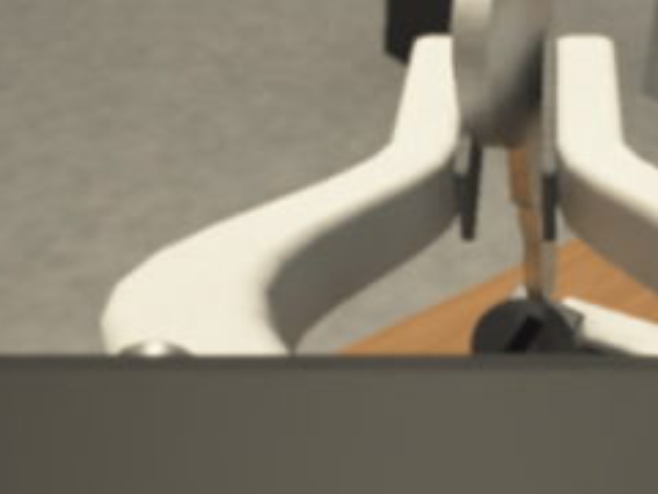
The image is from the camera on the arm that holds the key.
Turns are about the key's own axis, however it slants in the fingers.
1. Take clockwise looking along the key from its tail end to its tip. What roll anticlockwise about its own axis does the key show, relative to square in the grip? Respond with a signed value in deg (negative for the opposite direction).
-13
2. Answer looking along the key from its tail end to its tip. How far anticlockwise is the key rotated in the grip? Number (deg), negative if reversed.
-13
